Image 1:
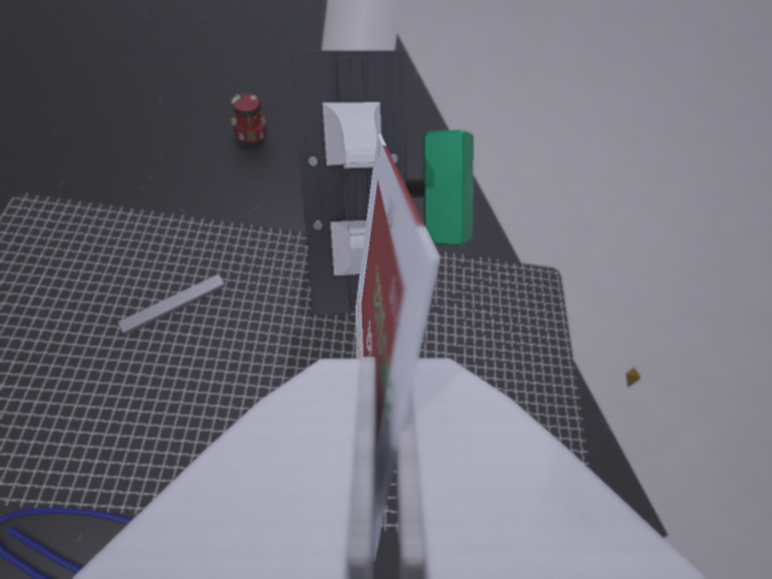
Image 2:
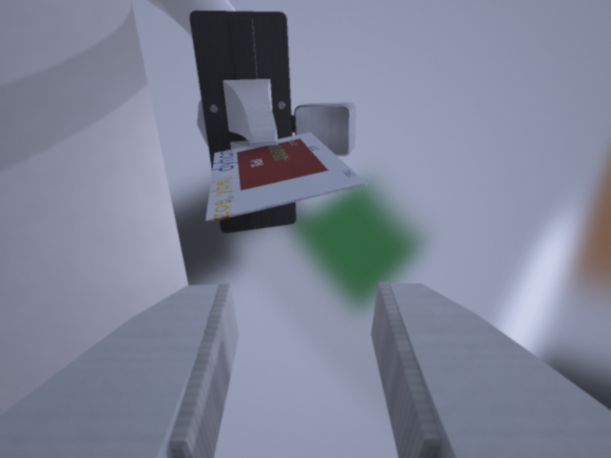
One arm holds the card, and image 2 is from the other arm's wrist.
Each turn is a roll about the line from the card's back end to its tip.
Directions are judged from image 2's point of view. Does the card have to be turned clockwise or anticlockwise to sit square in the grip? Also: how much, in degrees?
8° clockwise
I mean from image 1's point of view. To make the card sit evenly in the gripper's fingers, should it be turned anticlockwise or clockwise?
Anticlockwise
